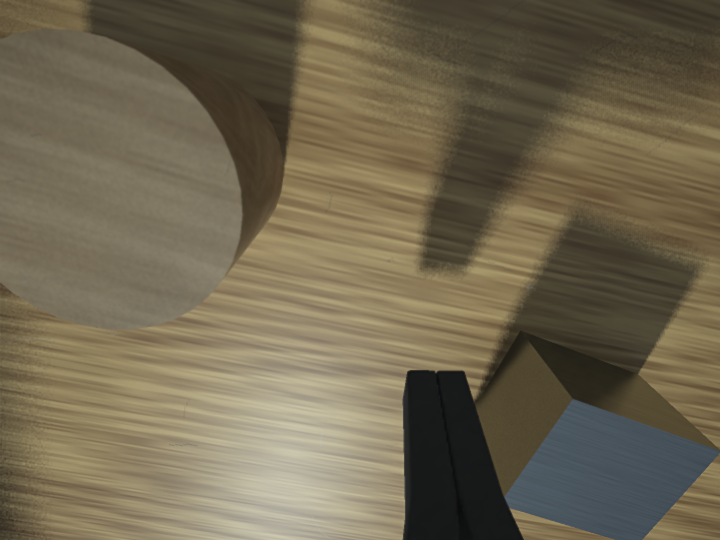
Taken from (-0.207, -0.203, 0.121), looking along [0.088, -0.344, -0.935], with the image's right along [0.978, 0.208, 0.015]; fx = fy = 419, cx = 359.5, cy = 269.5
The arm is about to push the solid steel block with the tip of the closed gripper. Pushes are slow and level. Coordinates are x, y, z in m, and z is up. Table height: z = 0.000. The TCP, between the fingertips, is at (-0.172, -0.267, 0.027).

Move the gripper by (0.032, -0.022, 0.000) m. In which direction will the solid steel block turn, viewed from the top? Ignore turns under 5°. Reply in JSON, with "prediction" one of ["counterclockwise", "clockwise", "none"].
{"prediction": "counterclockwise"}

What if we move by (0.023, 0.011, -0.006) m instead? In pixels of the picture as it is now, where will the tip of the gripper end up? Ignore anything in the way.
(518, 354)

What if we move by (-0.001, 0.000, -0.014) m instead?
(420, 357)
